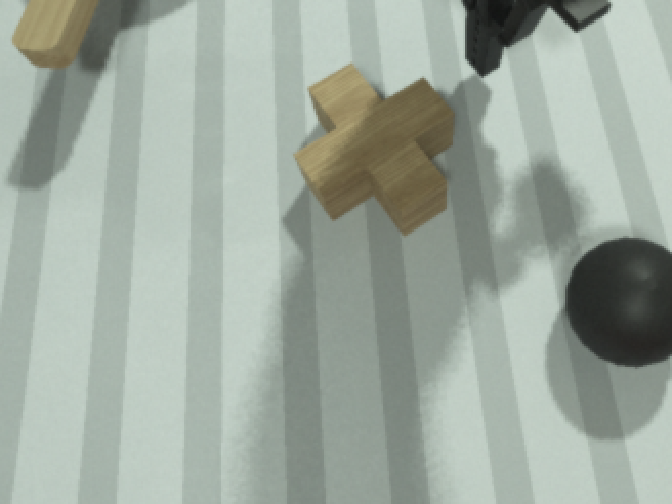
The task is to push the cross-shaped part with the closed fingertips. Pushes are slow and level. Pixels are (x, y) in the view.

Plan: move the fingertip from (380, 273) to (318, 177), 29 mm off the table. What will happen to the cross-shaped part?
It slides, and turns clockwise by about 20° (seen from above).
